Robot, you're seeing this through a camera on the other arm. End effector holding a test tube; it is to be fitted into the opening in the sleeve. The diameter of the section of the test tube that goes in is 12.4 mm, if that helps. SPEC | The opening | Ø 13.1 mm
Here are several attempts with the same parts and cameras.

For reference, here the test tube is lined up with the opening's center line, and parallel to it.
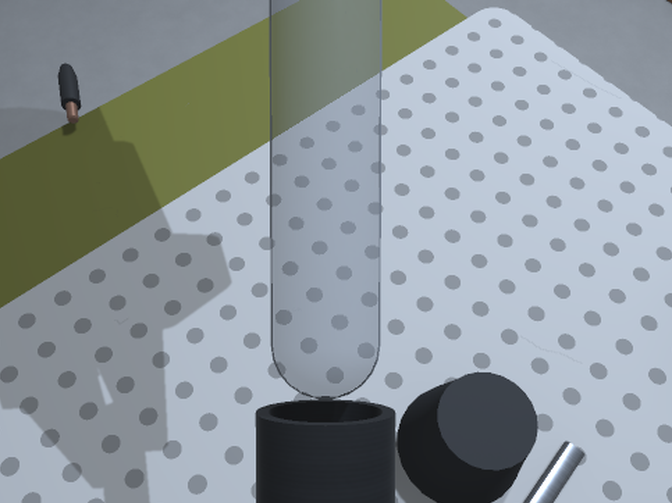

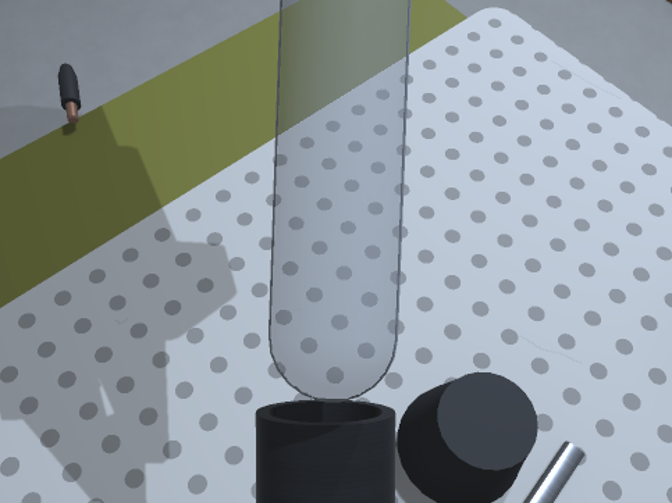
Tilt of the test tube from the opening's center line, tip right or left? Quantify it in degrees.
2° left
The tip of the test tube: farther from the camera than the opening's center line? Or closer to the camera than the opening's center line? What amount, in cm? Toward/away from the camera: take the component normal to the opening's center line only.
0.9 cm closer
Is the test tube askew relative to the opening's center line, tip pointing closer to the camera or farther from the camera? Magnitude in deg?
1° closer
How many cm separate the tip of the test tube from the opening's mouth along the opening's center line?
0.3 cm

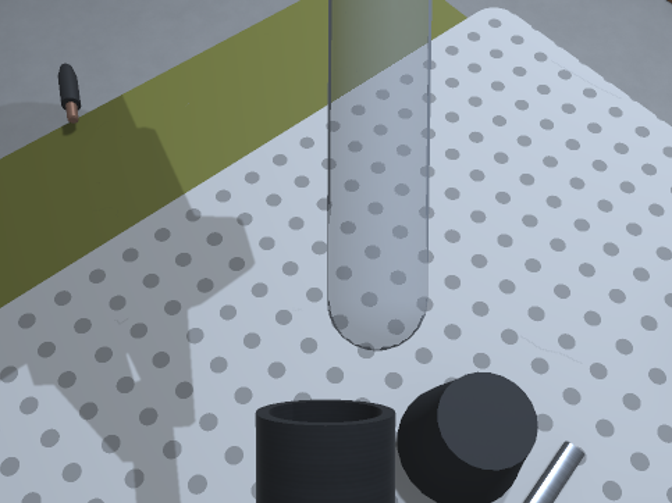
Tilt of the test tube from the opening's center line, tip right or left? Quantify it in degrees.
0°
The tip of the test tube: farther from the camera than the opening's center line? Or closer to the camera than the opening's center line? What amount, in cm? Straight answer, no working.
0.6 cm farther
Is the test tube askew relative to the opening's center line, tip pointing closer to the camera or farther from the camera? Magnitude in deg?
0°
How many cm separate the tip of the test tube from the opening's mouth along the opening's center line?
0.7 cm

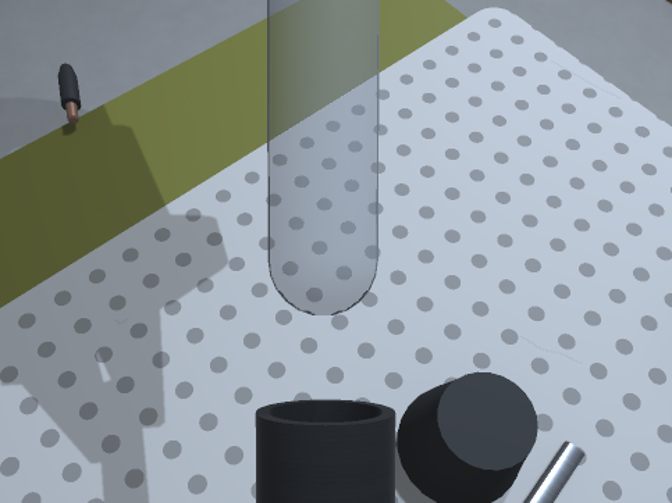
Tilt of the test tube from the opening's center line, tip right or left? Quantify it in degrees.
0°
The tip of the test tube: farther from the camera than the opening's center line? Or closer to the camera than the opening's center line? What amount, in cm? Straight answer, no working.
0.0 cm
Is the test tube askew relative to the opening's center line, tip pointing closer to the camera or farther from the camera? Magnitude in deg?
0°
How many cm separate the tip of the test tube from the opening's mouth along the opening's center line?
1.1 cm

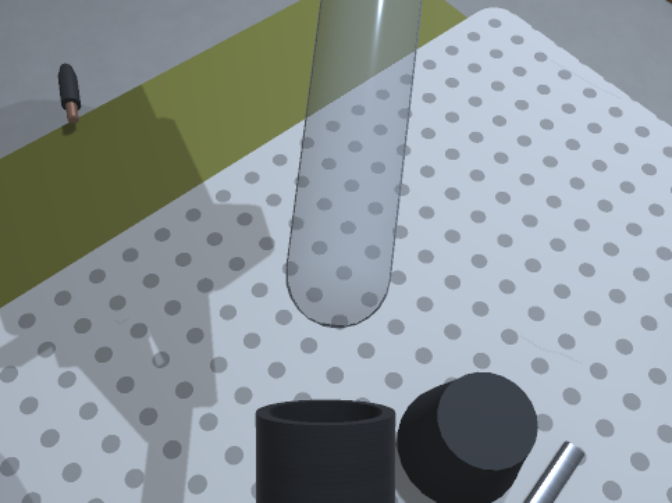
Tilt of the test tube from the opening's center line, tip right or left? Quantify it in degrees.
7° left
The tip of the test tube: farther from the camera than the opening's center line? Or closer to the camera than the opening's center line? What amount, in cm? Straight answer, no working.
0.2 cm farther
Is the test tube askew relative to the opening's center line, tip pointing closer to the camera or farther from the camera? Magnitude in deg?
7° closer
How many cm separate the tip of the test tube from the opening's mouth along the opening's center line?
1.0 cm

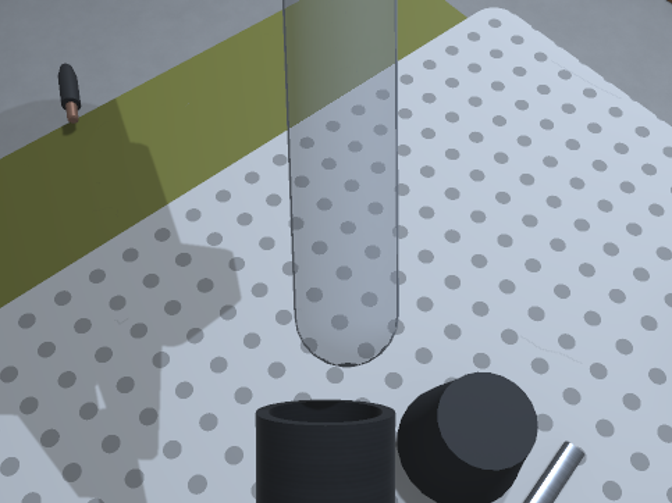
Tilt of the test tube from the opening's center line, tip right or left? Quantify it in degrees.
1° right
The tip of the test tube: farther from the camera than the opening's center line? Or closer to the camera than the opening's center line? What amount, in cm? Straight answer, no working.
0.4 cm farther
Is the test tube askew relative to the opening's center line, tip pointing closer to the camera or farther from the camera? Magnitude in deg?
7° farther
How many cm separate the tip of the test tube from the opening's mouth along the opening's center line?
0.5 cm

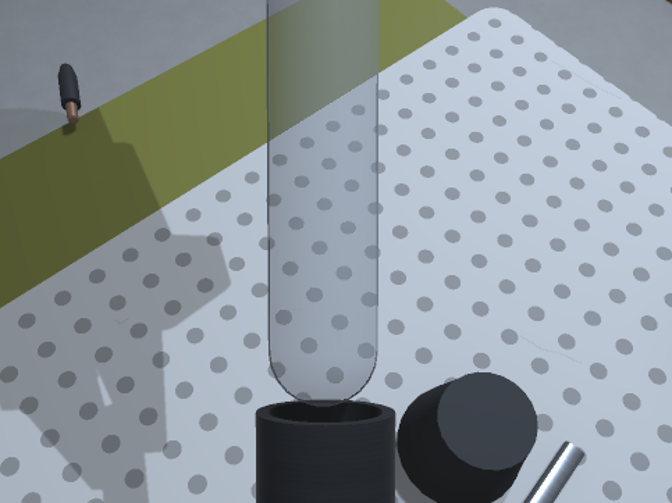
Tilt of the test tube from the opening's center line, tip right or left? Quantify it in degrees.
0°
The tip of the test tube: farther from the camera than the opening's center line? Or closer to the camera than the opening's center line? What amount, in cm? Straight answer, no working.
0.0 cm
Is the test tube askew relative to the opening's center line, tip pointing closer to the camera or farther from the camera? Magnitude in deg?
0°
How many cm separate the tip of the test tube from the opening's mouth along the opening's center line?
0.1 cm

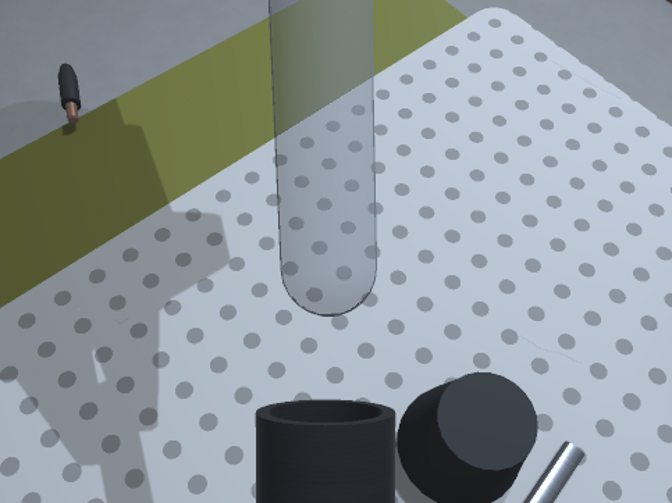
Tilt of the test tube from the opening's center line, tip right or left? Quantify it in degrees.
2° right
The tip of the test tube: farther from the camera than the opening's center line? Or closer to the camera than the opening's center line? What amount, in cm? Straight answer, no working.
0.9 cm farther
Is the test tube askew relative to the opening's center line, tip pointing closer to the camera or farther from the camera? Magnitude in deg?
6° farther
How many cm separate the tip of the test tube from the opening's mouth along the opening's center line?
1.1 cm
